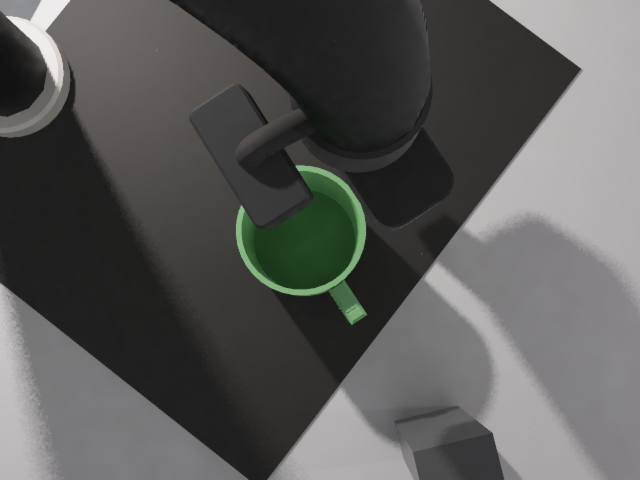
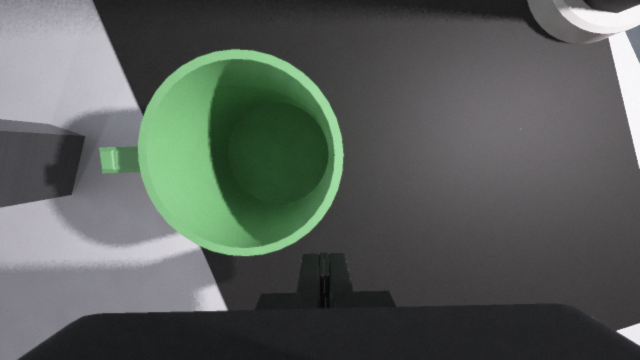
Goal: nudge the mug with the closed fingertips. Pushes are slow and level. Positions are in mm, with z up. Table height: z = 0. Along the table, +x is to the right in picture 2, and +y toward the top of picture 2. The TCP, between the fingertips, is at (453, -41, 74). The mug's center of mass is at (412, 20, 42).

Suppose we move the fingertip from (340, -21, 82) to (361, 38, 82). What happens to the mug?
It slides, and turns clockwise by about 30° (seen from above).
